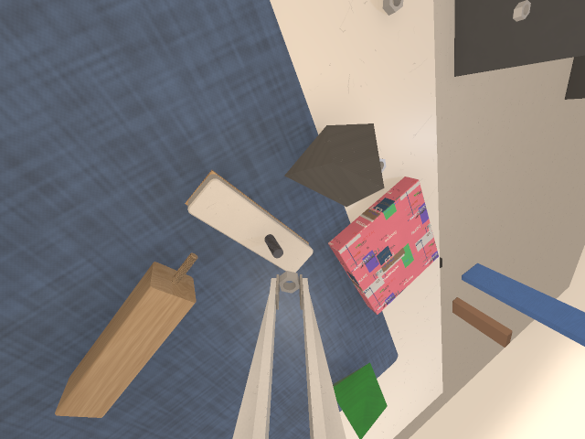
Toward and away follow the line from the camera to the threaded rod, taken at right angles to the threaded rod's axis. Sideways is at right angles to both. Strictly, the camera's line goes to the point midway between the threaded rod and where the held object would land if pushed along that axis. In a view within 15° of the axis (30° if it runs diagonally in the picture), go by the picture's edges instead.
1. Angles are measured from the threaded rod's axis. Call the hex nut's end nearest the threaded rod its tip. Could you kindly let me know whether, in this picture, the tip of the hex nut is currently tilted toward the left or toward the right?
The tip is tilted toward the right.
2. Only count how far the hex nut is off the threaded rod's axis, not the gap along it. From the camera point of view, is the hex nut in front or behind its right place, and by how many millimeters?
Behind, 17 mm
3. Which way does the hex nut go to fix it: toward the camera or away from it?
Toward the camera, 17 mm.
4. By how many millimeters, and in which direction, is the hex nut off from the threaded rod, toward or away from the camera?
17 mm away from the camera
